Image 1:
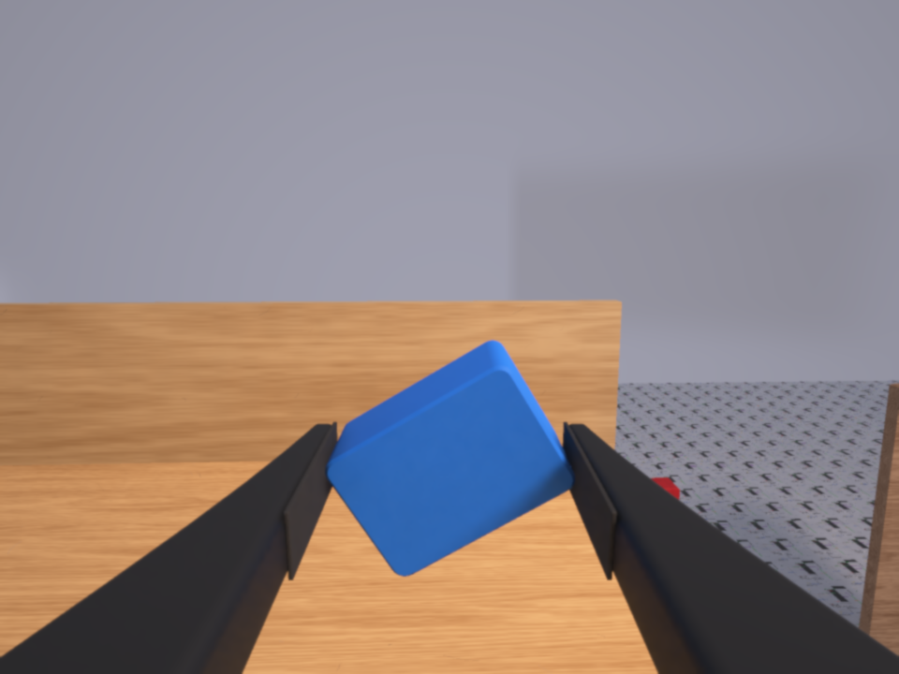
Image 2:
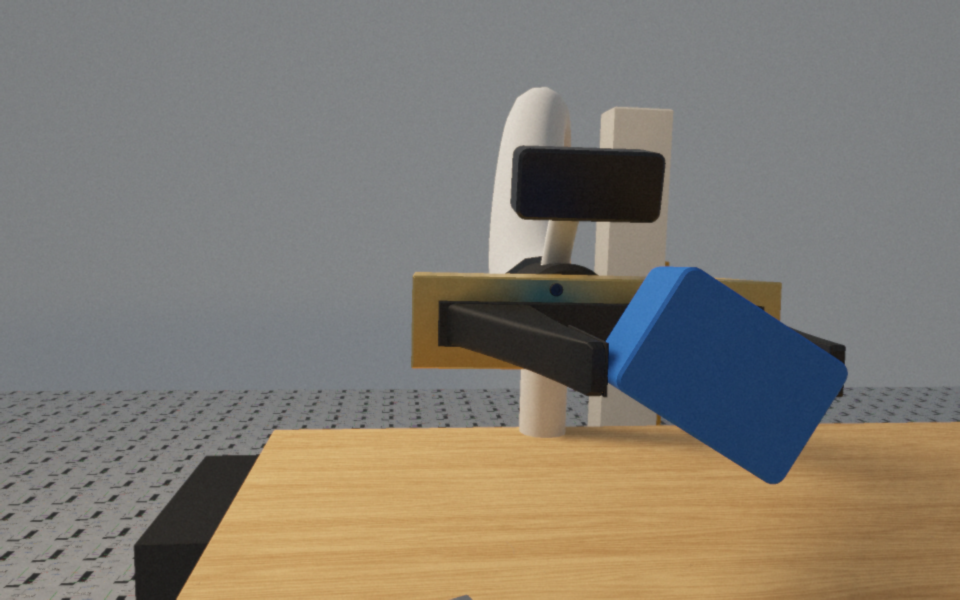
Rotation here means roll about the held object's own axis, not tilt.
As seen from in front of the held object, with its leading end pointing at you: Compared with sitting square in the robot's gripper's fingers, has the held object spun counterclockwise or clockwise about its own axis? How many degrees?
31° clockwise
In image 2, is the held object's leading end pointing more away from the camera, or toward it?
Toward
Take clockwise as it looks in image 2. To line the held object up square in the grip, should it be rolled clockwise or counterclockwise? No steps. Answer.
Counterclockwise
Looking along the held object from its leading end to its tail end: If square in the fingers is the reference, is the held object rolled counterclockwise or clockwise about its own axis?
Clockwise
